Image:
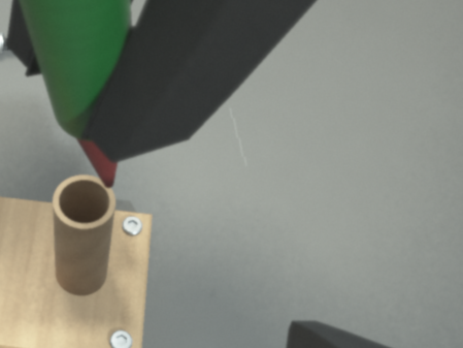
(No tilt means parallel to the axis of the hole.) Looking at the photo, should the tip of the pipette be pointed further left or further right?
It should be pointed further left.
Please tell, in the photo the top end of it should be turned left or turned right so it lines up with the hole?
right
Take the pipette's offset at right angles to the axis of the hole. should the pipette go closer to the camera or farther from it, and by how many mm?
farther from the camera, 8.2 mm
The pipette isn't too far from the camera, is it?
No, it isn't.
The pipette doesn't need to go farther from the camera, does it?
Yes, it does.
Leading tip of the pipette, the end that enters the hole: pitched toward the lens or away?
Away
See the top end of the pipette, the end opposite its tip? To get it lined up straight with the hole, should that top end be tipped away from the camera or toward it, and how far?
Away from the camera, 11 degrees.
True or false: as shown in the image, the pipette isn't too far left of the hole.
True
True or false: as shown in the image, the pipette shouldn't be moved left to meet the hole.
False
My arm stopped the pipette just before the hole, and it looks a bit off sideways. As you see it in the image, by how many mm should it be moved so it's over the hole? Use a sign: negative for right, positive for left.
+4.9 mm
